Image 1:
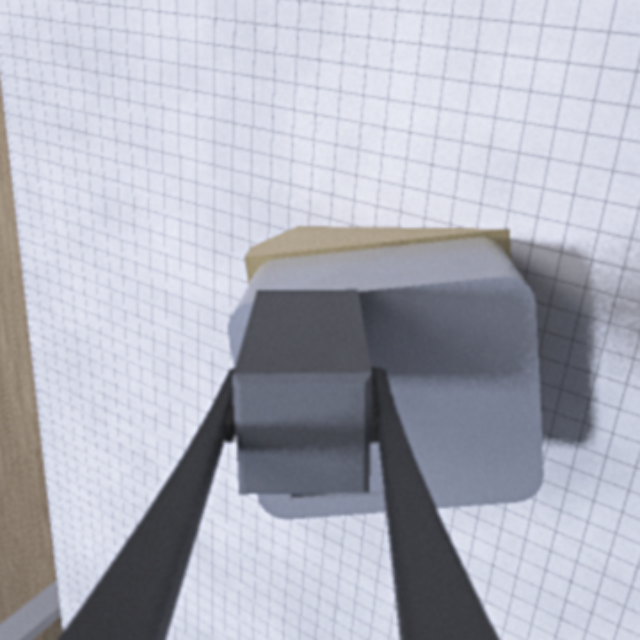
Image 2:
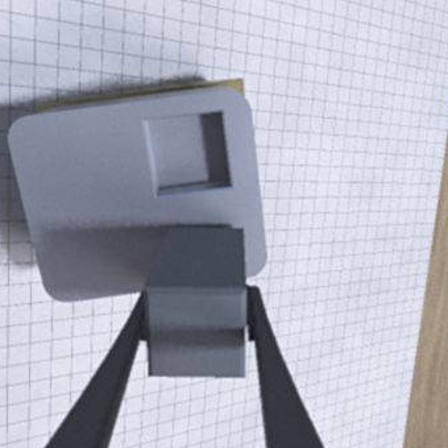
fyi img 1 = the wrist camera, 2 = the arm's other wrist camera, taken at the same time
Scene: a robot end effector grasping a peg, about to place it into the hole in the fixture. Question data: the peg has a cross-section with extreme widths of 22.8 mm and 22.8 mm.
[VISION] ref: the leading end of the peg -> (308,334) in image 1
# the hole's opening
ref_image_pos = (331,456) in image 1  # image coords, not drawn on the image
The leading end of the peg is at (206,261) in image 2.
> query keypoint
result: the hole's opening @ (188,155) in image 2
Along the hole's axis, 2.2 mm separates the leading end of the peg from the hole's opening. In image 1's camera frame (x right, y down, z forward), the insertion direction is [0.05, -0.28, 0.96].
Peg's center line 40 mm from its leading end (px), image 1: (304,420)
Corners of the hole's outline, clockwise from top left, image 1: (278,418), (372,410), (382,492), (291,499)
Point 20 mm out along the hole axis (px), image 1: (325,505)
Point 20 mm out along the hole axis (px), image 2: (187,167)
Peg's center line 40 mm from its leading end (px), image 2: (197,322)
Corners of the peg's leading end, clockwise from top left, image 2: (173,229), (239,230), (239,291), (175,290)
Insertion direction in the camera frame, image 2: [-0.05, -0.27, 0.96]
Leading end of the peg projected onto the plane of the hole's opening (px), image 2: (206,258)
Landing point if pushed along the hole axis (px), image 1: (308,331)
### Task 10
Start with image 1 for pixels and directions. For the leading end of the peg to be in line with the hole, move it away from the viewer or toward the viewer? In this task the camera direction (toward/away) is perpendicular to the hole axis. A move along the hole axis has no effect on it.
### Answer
Away
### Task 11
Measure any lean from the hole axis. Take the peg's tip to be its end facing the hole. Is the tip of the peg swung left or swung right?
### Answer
It's swung left.
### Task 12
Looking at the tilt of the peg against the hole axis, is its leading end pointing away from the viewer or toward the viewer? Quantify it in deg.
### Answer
Away, 0.7°
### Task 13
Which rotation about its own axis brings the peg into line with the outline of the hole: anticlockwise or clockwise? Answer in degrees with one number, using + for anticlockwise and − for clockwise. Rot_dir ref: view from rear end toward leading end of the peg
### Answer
7.1
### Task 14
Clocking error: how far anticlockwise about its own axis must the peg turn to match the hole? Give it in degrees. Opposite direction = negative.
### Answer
7.1
